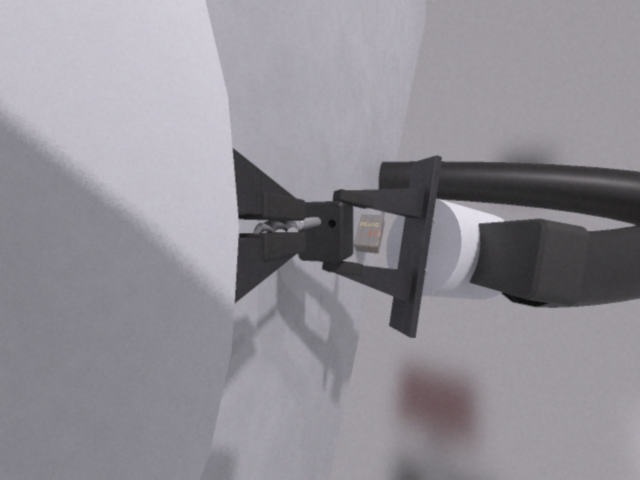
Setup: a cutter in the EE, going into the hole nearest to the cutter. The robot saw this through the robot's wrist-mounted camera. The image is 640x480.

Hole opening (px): (331, 223)
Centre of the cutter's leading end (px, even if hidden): (316, 221)
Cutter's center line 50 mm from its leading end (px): (267, 227)
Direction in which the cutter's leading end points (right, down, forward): [0.26, -0.09, 0.96]
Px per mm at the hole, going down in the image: 1.9
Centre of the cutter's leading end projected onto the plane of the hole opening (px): (330, 221)
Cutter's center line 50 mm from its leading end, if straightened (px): (253, 221)

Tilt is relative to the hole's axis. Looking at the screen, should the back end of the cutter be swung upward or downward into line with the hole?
upward

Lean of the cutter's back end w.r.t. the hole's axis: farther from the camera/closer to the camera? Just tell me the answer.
Closer

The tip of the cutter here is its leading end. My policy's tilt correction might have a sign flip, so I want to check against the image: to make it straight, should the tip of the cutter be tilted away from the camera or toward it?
The tip should be tilted toward the camera.

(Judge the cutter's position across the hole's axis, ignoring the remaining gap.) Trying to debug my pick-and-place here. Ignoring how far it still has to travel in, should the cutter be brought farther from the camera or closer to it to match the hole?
Closer
